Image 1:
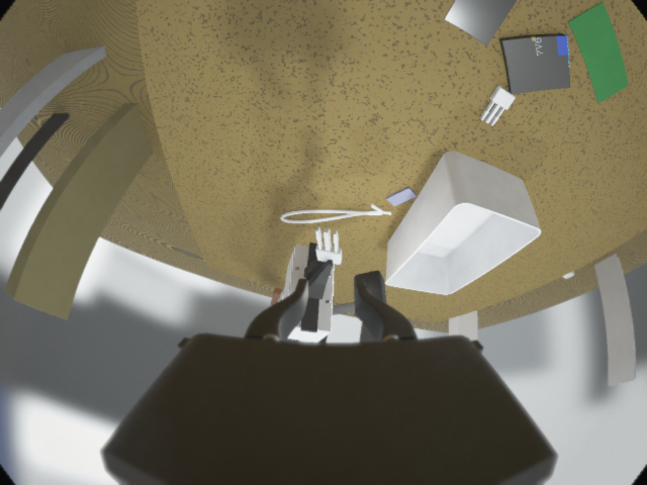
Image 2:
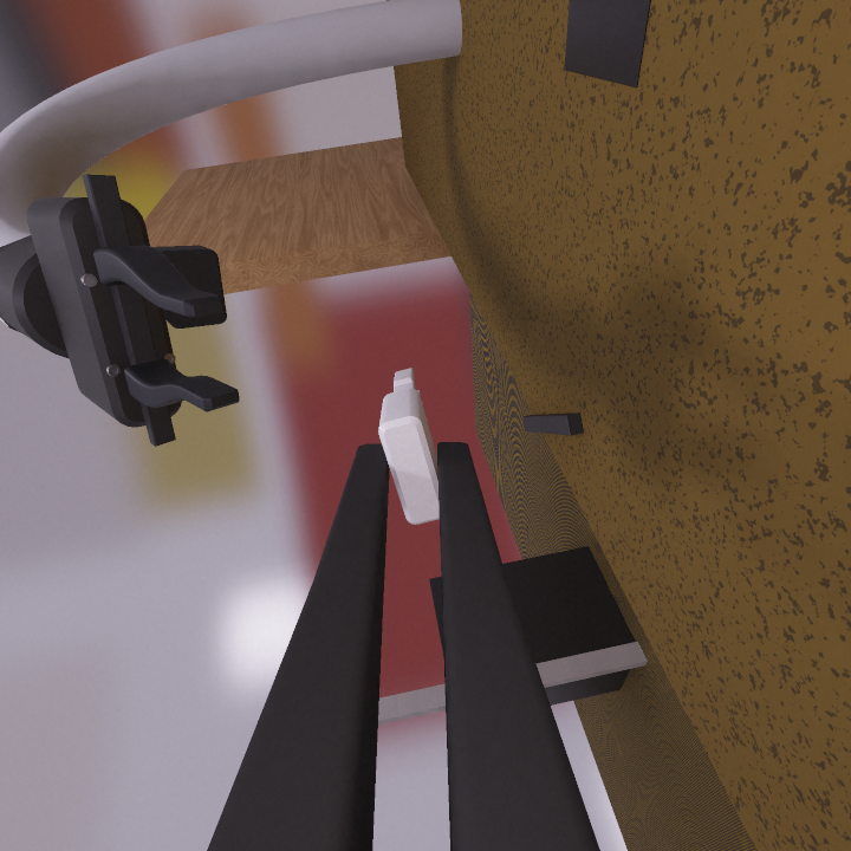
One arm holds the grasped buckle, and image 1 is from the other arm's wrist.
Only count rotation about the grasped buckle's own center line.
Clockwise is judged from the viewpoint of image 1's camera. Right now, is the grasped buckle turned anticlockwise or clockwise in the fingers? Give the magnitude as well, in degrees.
13 degrees clockwise
